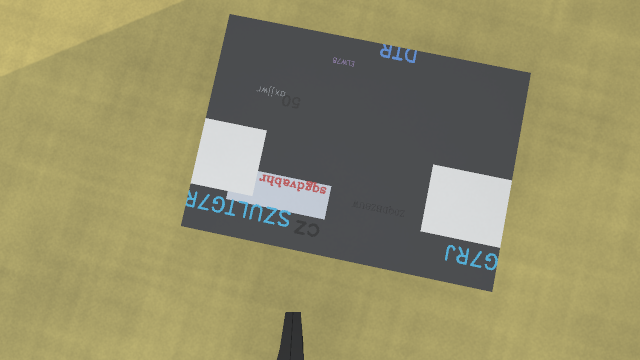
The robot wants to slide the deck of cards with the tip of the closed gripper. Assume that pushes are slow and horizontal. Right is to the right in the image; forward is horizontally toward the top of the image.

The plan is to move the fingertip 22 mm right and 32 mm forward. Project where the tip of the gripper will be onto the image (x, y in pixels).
(371, 211)

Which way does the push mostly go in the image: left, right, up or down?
up

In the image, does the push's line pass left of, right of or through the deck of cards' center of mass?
Right of it

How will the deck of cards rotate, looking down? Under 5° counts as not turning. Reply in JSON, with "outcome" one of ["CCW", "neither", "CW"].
{"outcome": "CCW"}

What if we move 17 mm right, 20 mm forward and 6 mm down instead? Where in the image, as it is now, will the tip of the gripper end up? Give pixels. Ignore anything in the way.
(354, 251)

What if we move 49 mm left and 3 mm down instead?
(130, 321)
